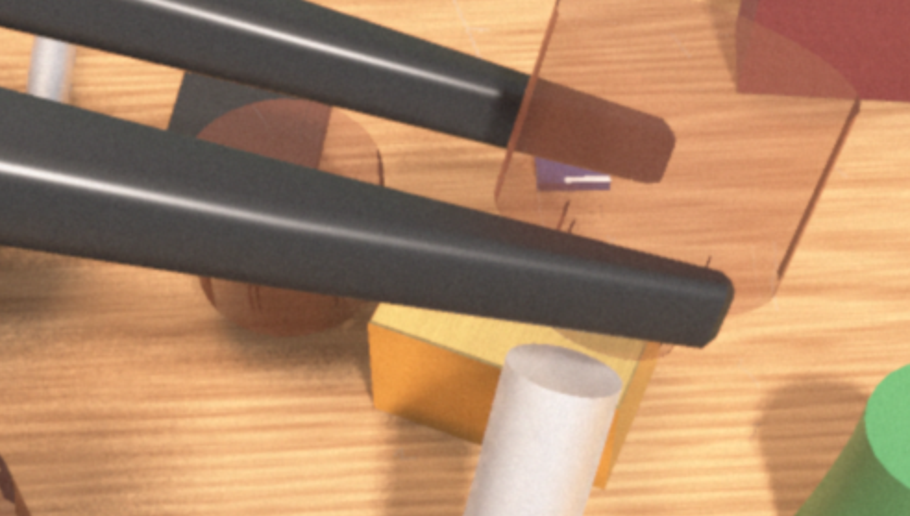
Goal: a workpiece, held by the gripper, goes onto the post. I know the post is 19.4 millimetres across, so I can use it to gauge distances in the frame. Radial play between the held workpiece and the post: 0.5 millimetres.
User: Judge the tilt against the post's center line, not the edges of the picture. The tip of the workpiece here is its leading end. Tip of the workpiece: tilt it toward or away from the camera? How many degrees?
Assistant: Toward, 6.5°
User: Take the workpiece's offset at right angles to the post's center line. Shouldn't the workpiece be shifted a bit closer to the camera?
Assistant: Yes
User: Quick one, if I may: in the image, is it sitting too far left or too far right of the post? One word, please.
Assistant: right
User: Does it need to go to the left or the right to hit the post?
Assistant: left
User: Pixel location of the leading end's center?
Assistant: (603, 318)
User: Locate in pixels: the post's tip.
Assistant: (564, 370)
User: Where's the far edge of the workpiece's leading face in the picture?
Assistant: (612, 287)
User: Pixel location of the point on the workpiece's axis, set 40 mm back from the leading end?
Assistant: (693, 88)
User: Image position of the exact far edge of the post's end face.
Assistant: (570, 349)
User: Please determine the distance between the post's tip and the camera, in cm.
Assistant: 24.6 cm
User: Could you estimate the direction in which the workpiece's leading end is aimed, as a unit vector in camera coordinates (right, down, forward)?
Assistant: [-0.28, 0.80, 0.54]
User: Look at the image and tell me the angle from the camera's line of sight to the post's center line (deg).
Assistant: 67.8°
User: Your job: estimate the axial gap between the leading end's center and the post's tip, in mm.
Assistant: 9 mm
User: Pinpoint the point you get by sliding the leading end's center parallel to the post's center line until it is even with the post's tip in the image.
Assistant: (588, 370)
